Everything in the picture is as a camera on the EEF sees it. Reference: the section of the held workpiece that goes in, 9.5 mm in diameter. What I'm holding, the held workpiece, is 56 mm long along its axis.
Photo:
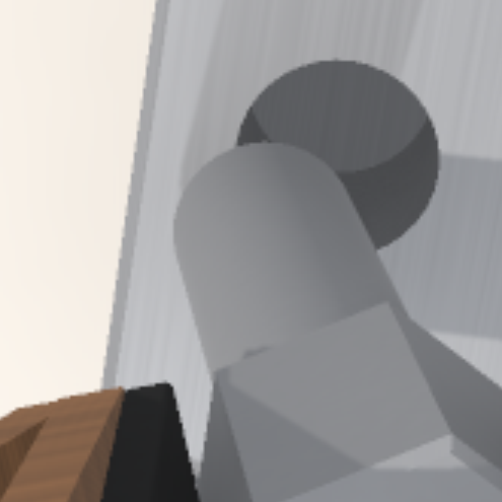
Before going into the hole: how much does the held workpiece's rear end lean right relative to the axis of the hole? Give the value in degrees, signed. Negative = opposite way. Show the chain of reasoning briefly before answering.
Tip at (262, 226)
30 mm back along its center line: (331, 404)
If it were straight, that would be at (238, 428)
The difference has a component of 90.1 px right
At about 22.97 px/mm, that's 90.1 / 22.97 = 3.9 mm
Its rear end leans asin(3.9 / 30) = 7° that way, so its tip points left
Answer: 7
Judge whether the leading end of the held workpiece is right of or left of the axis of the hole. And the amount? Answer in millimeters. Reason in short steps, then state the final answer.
Tip at (262, 226), hole at (337, 160)
Gap along the axis ≈ 0.7 mm
Pushed straight in, it lands at (263, 222)
Its miss has a component of 68.7 px left
Scale that way ≈ 19.17 px/mm
Offset = 68.7 / 19.17 = 3.6 mm
Answer: Left, 3.6 mm
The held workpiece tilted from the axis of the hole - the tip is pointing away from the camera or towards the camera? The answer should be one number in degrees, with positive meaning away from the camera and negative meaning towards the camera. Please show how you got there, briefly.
Tip at (262, 226)
30 mm back along its center line: (331, 404)
If it were straight, that would be at (238, 428)
The difference has a component of 28.8 px towards the camera
At about 21.53 px/mm, that's 28.8 / 21.53 = 1.3 mm
Its rear end leans asin(1.3 / 30) = 2° that way, so its tip points away from the camera
Answer: 2
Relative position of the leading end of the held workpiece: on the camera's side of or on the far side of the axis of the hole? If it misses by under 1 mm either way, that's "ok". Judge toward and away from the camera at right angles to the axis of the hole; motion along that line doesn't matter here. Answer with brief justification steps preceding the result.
Tip at (262, 226), hole at (337, 160)
Gap along the axis ≈ 0.7 mm
Pushed straight in, it lands at (263, 222)
Its miss has a component of 69.1 px away from the camera
Scale that way ≈ 18.47 px/mm
Offset = 69.1 / 18.47 = 3.7 mm
Answer: Far side
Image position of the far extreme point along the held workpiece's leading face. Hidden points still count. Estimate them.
(257, 295)
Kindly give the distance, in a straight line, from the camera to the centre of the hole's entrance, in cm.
16.9 cm
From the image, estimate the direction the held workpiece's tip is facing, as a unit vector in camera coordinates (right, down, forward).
[-0.13, -0.34, 0.93]
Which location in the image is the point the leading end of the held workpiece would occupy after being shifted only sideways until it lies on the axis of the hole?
(337, 163)
